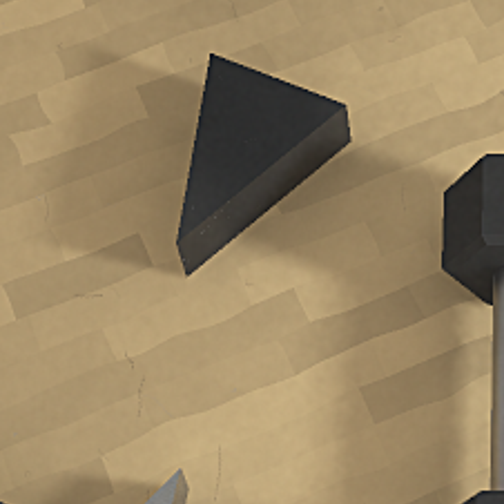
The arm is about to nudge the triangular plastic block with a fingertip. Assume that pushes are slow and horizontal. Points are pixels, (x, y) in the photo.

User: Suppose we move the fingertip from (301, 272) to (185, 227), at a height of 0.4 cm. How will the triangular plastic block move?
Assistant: It slides, and turns clockwise by about 25° (seen from above).
